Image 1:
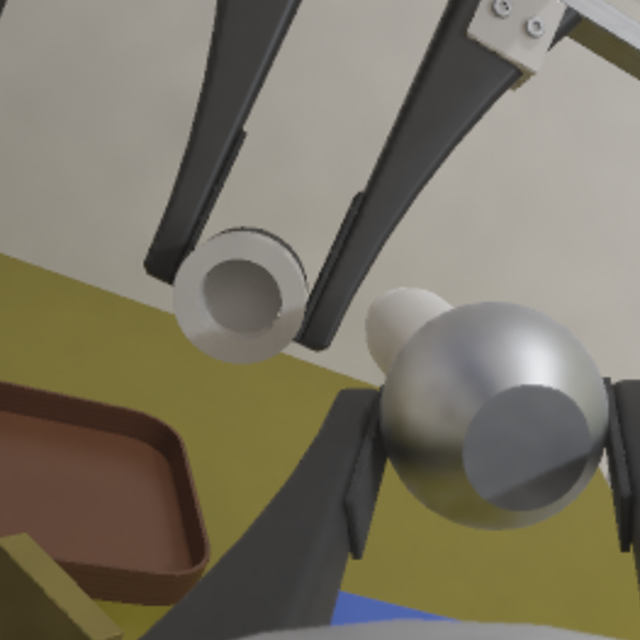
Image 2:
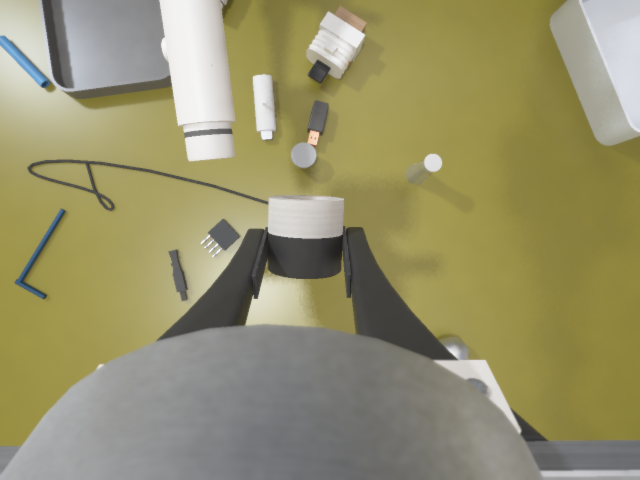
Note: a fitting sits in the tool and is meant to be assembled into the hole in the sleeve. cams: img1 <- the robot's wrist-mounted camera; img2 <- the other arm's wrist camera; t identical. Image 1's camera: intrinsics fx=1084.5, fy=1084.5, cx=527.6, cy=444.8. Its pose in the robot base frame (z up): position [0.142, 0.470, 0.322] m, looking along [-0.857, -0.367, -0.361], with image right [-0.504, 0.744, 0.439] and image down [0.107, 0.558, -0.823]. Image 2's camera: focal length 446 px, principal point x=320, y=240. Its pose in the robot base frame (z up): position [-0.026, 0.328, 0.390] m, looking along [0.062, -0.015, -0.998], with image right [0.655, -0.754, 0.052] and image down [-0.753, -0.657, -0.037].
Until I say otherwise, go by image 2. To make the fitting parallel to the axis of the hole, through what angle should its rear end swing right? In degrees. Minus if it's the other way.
7
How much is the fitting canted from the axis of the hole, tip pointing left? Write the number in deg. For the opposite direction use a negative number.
-7
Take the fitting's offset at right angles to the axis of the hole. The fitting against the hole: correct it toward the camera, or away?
away
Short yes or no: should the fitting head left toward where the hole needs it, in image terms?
No
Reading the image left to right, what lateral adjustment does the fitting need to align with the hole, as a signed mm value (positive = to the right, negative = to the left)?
+29.1 mm
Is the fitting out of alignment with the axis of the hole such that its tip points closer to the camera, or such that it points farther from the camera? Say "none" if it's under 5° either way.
none
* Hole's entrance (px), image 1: x=239, y=300
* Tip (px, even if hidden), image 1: x=401, y=323
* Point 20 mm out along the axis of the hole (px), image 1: x=231, y=315
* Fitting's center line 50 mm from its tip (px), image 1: x=466, y=388
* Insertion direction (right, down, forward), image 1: [-0.18, -0.26, 0.95]
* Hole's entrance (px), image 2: x=306, y=198
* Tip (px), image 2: x=212, y=159
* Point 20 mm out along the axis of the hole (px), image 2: x=308, y=134
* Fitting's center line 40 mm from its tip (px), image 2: x=192, y=14
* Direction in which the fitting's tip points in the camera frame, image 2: [0.09, 0.98, 0.19]
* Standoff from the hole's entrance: 11.3 mm
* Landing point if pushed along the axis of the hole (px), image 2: x=212, y=197
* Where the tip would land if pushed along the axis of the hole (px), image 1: x=397, y=315
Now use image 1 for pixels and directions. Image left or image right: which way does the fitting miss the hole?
Image right
